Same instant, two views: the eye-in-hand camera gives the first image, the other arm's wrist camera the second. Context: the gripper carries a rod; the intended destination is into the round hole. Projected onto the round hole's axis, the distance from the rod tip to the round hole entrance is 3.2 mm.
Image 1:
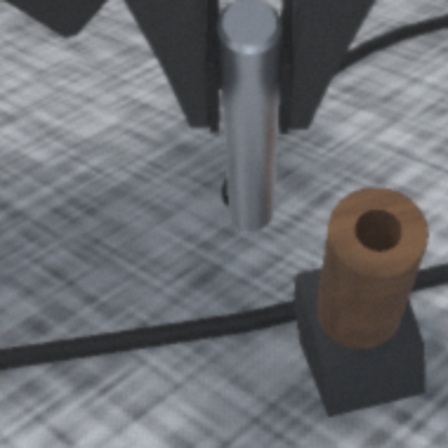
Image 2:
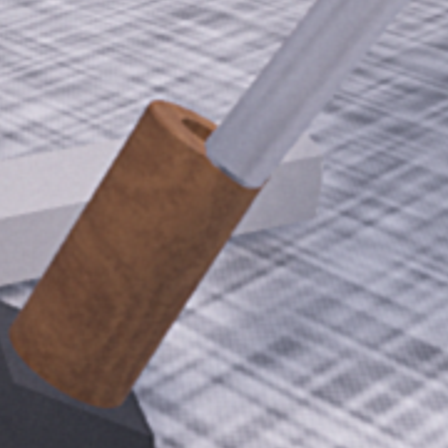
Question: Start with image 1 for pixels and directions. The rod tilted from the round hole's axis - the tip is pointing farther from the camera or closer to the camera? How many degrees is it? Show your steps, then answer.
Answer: If it were straight, the rod would be seen about 27° from end-on
It's seen about 22° from end-on
Its back end leans 27 - 22 = 5° closer to the camera, so its tip points farther from the camera
Final answer: 5 deg farther

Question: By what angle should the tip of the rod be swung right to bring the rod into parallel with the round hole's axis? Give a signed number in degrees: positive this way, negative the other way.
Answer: +1
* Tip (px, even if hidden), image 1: (251, 211)
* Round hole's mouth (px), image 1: (378, 230)
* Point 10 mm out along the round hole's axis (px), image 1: (384, 206)
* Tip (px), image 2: (229, 169)
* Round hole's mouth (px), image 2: (210, 136)
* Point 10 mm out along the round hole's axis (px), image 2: (248, 77)
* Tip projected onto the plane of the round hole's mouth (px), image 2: (215, 190)
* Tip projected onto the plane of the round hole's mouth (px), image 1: (251, 218)
